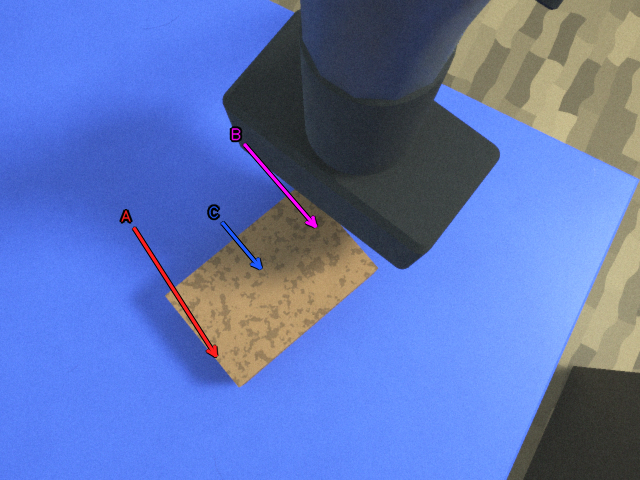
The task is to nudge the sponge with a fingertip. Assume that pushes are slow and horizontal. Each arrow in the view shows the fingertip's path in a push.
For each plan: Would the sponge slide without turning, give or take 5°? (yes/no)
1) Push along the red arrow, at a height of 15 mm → no
